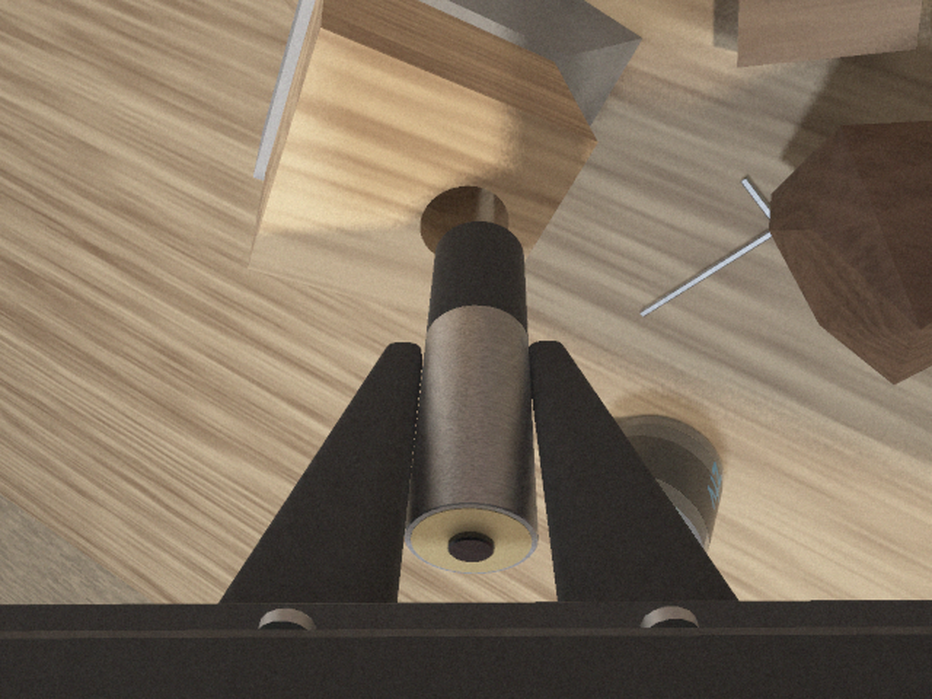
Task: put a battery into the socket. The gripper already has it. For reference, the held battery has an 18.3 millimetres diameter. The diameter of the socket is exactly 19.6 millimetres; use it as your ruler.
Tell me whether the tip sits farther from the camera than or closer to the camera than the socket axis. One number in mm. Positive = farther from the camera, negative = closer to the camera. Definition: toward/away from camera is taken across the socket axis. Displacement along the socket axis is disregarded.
-0.1
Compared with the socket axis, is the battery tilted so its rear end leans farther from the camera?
No
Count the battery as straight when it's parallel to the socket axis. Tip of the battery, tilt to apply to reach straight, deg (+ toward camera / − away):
2°
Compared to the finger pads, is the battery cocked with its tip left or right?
Right
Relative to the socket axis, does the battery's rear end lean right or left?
Left
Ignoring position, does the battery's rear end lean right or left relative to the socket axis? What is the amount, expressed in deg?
Left, 8°
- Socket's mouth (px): (464, 225)
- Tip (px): (479, 257)
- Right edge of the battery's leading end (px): (523, 252)
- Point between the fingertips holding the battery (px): (474, 356)
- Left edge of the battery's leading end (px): (435, 263)
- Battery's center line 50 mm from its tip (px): (473, 454)
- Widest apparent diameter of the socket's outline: 90 px
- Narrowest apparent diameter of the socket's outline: 75 px
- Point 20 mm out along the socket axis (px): (476, 282)
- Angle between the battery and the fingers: 12°
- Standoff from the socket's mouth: 12.5 mm
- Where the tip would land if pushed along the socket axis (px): (471, 223)
